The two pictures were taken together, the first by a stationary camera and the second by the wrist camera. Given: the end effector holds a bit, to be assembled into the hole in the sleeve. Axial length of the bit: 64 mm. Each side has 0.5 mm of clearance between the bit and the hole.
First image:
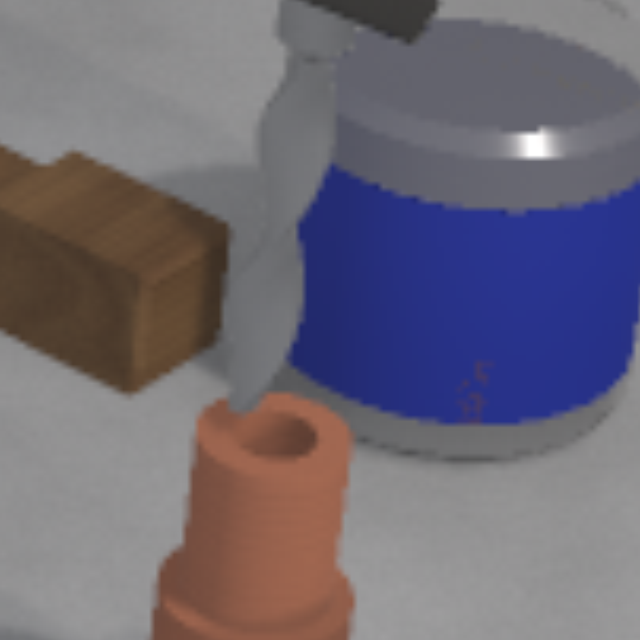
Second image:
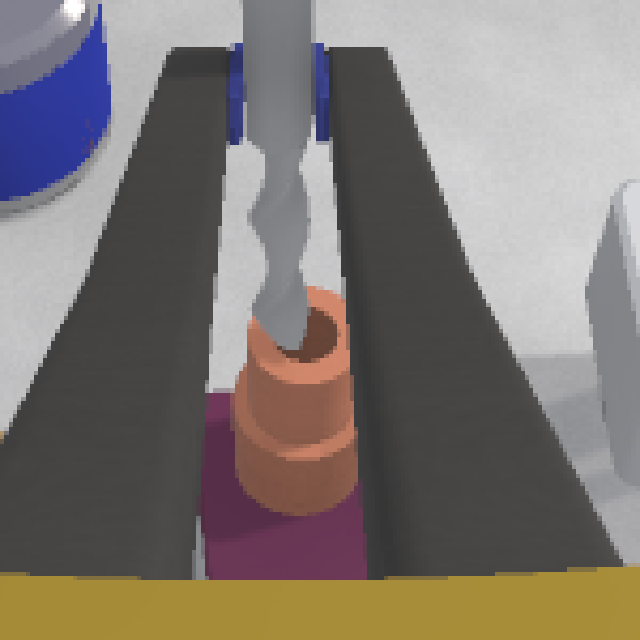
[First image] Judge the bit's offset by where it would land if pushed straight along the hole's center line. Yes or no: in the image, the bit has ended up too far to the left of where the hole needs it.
Yes
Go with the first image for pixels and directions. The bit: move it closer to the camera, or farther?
Closer
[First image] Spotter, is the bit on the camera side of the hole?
No
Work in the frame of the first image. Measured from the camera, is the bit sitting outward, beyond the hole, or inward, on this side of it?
Outward
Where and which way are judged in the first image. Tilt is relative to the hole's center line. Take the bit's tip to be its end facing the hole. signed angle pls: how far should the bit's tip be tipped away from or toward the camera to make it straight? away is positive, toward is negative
+4°
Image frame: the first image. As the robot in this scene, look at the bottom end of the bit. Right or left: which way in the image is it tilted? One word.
left
